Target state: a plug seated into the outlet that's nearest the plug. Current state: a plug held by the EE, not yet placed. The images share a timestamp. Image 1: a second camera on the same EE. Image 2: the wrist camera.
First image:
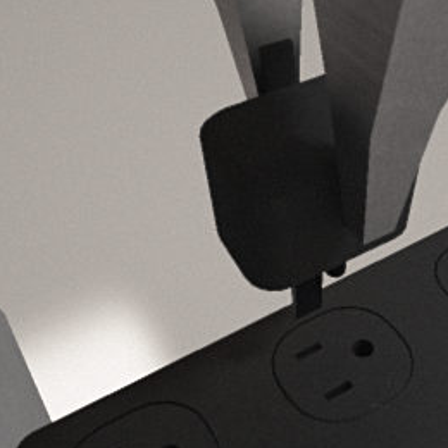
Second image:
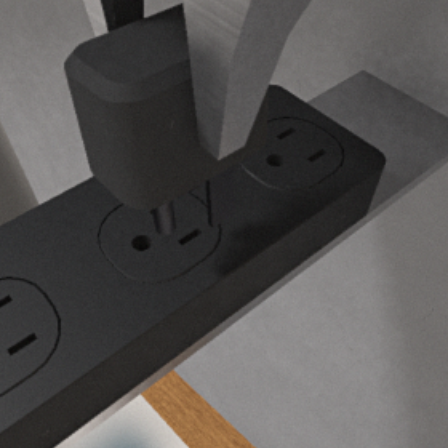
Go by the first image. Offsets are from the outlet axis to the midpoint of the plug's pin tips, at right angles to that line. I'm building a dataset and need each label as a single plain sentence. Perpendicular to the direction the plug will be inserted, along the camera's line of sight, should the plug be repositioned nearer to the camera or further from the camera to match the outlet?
It should be repositioned nearer to the camera.
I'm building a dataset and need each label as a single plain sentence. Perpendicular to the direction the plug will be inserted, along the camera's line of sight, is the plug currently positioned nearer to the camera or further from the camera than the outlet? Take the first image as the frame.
It is positioned further from the camera.
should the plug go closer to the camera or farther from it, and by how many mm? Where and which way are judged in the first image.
closer to the camera, 10 mm
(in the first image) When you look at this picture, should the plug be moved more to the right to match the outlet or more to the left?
right
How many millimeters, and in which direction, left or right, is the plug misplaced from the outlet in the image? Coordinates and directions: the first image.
6 mm, left
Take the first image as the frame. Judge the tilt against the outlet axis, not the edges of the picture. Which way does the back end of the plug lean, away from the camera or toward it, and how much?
Toward the camera, 6 degrees.
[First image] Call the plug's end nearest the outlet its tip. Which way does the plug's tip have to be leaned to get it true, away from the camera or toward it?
Toward
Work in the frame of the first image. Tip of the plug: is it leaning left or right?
Left.
